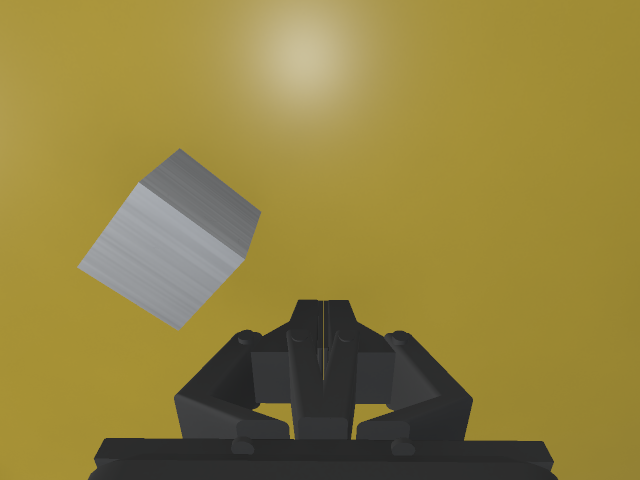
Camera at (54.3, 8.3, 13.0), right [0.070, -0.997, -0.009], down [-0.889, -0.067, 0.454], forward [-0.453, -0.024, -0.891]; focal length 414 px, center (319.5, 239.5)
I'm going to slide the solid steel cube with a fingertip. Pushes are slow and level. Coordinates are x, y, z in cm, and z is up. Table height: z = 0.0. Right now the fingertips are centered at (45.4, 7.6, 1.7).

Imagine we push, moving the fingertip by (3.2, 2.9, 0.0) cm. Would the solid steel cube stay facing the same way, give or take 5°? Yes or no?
No

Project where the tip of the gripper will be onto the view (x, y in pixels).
(234, 234)
